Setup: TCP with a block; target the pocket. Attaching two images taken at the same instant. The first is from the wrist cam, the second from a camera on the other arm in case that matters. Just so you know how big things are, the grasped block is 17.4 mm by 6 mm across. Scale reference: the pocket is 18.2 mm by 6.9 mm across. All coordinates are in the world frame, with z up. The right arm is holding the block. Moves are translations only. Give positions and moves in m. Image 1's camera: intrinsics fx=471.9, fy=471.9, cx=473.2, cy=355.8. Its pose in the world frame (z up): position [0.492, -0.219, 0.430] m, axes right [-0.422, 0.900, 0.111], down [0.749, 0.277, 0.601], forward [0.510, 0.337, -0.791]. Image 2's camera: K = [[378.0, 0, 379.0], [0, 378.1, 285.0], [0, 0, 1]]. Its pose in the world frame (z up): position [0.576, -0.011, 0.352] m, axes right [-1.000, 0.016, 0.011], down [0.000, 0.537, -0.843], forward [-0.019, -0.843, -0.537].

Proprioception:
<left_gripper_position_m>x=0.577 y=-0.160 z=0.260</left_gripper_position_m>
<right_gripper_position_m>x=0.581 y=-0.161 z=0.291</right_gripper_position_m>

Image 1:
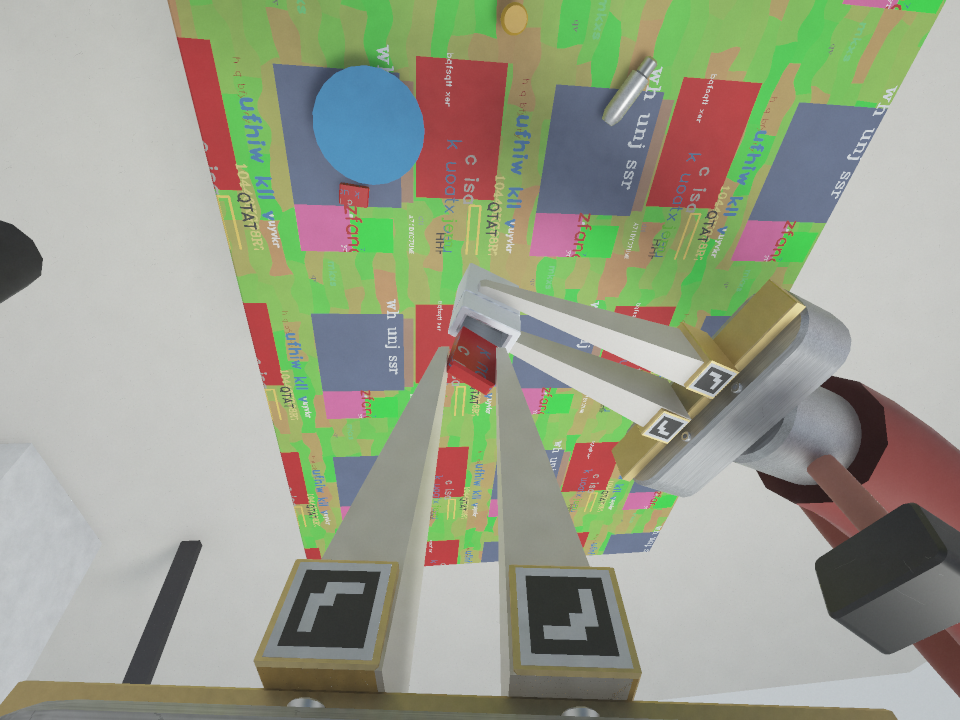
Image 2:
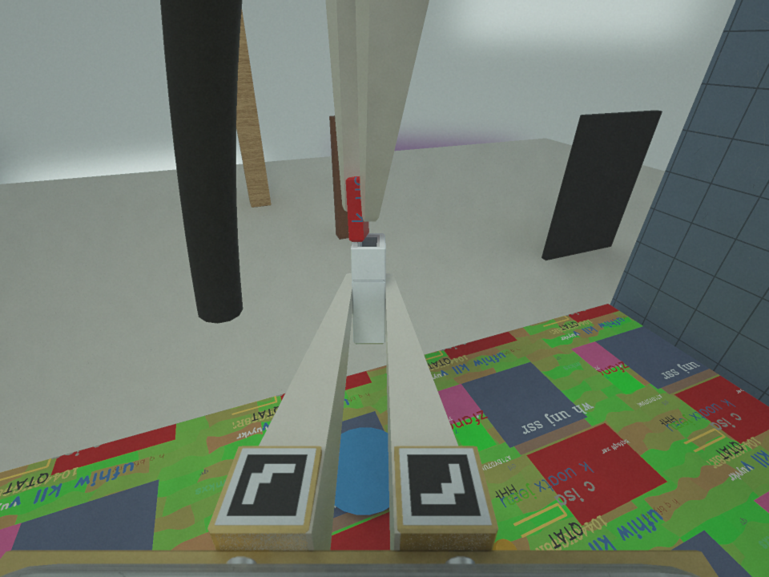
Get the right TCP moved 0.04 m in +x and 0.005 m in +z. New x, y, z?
x=0.621 y=-0.161 z=0.296
